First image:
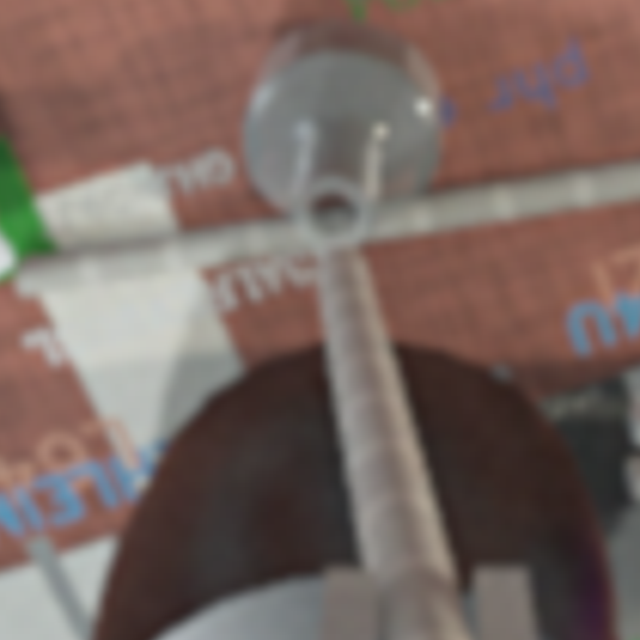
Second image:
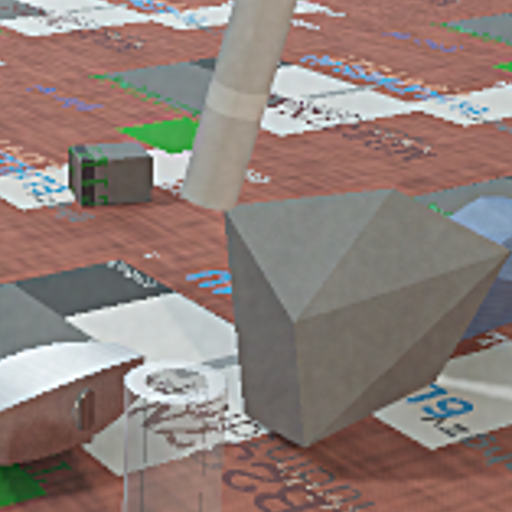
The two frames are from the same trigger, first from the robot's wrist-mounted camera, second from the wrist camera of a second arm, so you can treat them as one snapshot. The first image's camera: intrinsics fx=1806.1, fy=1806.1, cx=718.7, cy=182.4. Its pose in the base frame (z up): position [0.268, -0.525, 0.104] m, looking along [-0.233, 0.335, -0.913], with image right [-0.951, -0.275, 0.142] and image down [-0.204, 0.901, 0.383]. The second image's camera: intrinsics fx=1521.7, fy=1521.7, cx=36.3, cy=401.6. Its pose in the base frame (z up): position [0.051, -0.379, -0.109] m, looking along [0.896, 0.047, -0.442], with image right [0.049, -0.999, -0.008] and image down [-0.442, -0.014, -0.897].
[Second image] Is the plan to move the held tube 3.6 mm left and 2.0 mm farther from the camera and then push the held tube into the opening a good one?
No. Tilt the held tube's tail end 13° left and 2° farther from the camera, pivoting on its tip. Then make that move, and guide it straight in.
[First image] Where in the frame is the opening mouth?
(332, 215)
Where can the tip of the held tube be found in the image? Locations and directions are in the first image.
(340, 268)
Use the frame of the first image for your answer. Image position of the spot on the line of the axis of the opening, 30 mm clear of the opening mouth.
(323, 285)
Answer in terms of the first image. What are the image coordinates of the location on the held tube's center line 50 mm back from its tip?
(358, 349)
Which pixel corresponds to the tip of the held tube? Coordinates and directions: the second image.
(208, 197)
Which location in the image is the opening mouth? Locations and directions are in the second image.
(176, 381)
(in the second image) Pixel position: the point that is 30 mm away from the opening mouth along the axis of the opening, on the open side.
(183, 188)
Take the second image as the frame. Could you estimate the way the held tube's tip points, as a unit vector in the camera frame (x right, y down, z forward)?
[-0.21, 0.85, 0.49]
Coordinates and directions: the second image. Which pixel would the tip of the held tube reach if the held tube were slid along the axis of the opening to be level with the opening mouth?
(200, 388)
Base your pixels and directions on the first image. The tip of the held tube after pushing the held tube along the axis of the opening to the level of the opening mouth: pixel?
(348, 200)
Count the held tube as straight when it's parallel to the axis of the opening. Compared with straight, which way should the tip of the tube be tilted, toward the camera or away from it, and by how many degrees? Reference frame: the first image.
Toward the camera, 12°
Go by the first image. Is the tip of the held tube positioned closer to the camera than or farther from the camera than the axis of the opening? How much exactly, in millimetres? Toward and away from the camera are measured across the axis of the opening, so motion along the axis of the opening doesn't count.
Closer, 3.2 mm
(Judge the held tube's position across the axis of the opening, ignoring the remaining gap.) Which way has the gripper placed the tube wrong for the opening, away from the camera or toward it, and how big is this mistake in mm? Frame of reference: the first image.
Toward the camera, 3.2 mm.
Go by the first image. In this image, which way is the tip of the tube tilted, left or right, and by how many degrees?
Left, 4 degrees
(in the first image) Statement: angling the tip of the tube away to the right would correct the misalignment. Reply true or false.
true
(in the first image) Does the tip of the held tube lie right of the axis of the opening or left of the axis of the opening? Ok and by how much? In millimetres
Right, 2.5 mm
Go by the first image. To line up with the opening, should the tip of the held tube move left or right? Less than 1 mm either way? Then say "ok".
Left
